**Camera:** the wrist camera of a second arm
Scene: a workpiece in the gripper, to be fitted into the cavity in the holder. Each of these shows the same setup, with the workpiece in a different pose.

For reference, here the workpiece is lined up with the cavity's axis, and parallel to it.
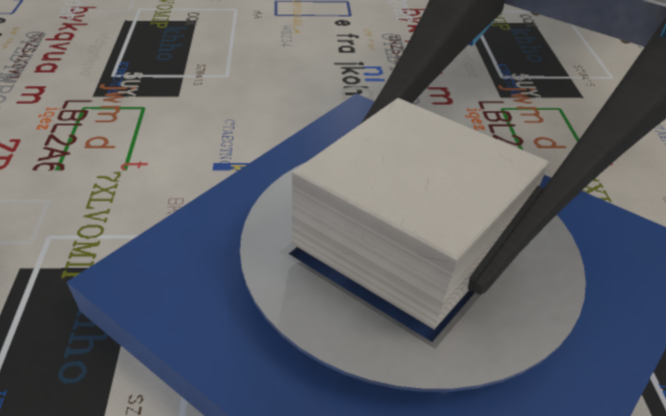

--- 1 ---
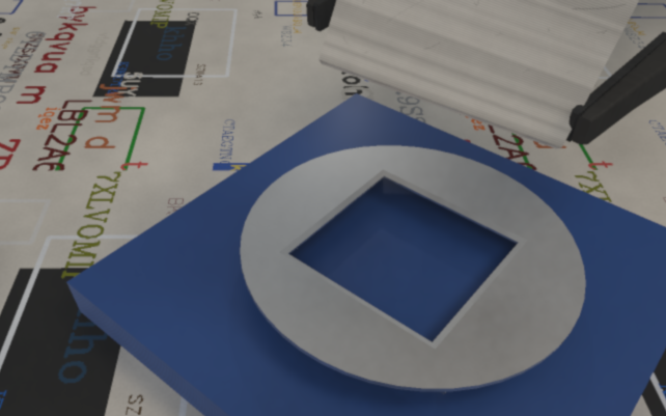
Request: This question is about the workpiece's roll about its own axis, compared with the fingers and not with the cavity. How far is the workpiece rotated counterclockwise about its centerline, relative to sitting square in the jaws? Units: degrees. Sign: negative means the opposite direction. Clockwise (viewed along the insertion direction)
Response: +29
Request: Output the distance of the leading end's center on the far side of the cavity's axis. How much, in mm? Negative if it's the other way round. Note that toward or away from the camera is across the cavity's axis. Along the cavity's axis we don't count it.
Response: -3.7
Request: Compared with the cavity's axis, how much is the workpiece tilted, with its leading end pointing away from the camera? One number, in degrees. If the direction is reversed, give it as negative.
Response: -26
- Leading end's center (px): (436, 99)
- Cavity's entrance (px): (405, 246)

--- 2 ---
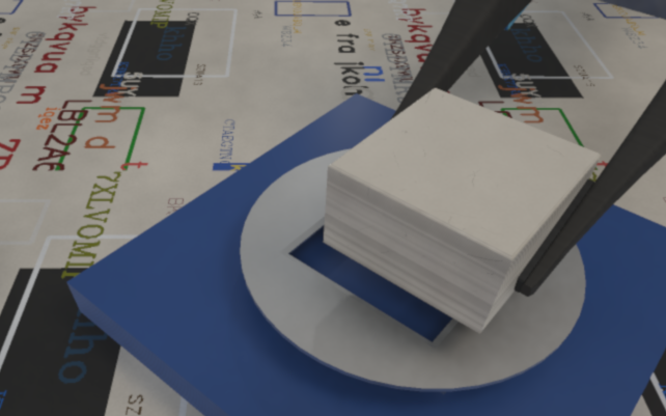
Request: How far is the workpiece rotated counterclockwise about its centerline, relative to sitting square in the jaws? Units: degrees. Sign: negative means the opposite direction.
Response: 0
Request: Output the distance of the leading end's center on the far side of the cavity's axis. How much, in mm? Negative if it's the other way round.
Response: -3.6
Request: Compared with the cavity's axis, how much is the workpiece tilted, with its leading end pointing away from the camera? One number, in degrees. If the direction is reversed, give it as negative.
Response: 0
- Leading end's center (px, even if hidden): (444, 237)
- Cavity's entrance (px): (405, 246)

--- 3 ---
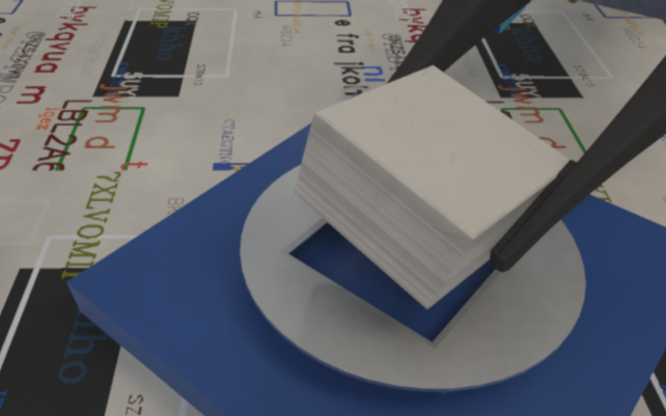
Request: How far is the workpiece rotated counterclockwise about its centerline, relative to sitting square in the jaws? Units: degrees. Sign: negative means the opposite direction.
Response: +1
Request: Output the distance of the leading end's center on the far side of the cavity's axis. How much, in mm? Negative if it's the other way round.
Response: 0.0
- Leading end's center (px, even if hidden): (411, 214)
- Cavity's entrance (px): (405, 246)

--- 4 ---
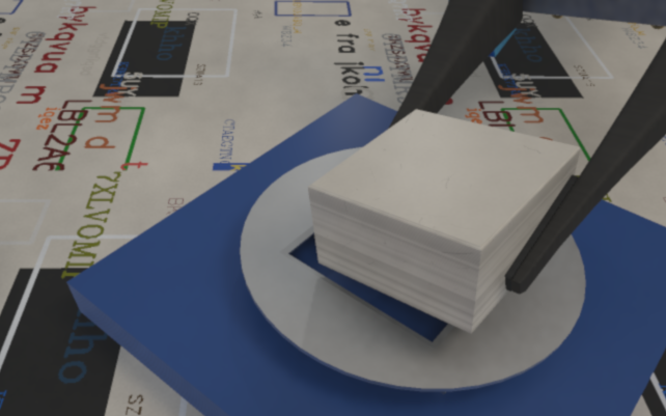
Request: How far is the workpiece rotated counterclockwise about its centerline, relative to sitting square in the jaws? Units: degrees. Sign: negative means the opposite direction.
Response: 0
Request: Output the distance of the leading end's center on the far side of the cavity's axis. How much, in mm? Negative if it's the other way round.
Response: -5.1
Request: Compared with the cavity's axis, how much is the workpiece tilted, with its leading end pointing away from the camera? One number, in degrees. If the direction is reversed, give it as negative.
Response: -4
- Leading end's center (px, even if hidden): (438, 248)
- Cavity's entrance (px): (405, 246)

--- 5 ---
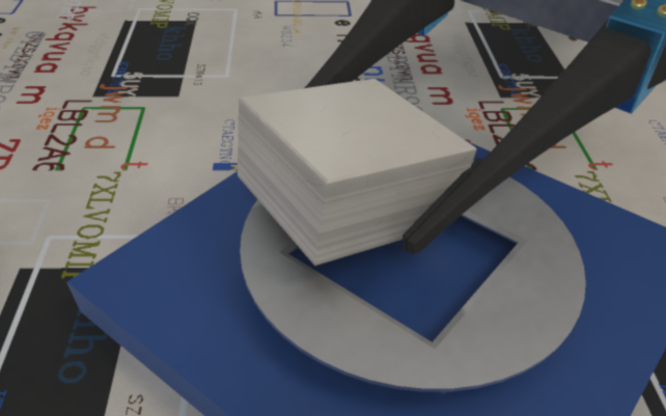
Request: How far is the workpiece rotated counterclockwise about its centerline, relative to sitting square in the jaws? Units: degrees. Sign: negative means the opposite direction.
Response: -16
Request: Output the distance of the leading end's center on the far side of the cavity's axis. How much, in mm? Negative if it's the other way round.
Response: +12.5
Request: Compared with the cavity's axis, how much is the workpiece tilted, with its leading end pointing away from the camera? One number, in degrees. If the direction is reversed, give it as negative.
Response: -7
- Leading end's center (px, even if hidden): (341, 201)
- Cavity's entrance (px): (405, 246)

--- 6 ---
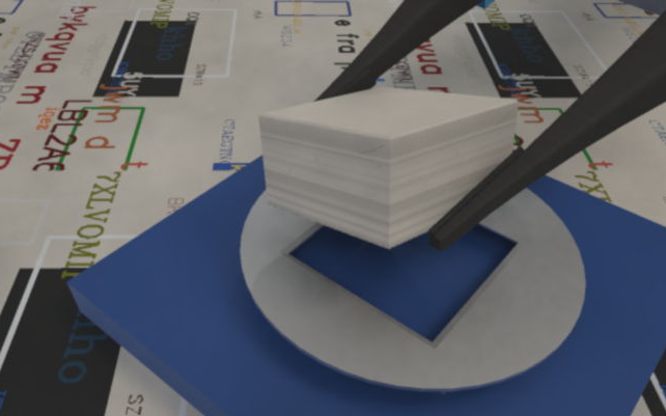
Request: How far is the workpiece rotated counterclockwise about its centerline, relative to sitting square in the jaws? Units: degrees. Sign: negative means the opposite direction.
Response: -2
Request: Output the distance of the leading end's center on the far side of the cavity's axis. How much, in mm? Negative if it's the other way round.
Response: +3.8
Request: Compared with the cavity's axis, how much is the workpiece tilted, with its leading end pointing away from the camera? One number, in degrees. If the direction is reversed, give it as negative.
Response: -19
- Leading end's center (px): (384, 201)
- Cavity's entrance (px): (405, 246)
